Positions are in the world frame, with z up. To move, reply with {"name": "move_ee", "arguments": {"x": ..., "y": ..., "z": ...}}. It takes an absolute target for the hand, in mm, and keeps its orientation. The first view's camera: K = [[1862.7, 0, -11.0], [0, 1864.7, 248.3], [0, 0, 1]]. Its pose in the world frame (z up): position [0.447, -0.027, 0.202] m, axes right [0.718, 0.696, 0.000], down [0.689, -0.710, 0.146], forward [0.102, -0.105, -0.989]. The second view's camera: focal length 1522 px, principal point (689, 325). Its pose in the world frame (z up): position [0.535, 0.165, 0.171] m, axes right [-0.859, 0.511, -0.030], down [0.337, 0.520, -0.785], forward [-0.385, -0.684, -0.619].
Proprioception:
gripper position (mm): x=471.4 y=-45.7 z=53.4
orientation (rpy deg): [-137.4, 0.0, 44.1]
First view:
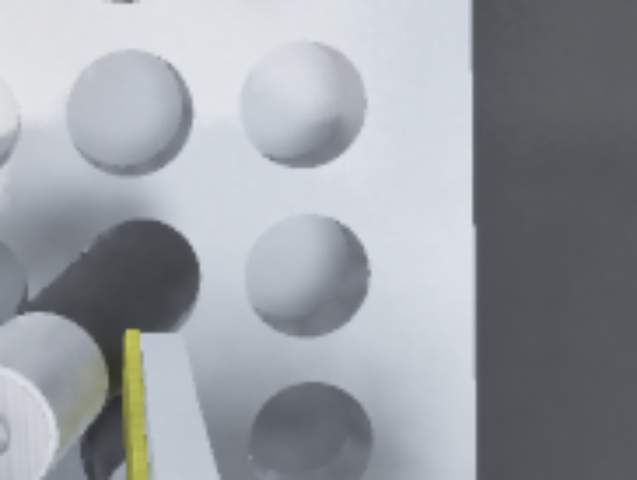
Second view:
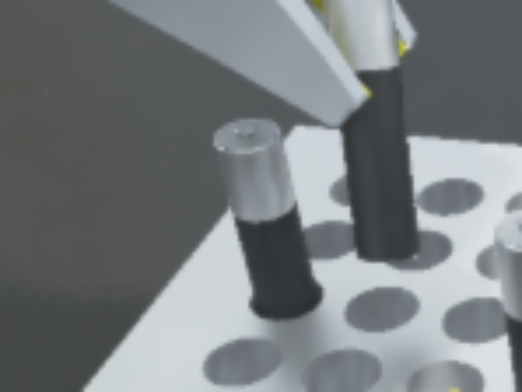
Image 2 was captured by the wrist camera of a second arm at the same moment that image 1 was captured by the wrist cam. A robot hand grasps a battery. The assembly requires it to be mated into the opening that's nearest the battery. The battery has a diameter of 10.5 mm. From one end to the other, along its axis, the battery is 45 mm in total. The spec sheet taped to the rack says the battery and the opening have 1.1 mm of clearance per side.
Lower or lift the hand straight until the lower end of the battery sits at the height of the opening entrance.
{"name": "move_ee", "arguments": {"x": 471.4, "y": -45.7, "z": 41.7}}
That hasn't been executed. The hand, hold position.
{"name": "move_ee", "arguments": {"x": 471.4, "y": -45.7, "z": 53.4}}
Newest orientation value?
[-137.4, 0.0, 44.1]
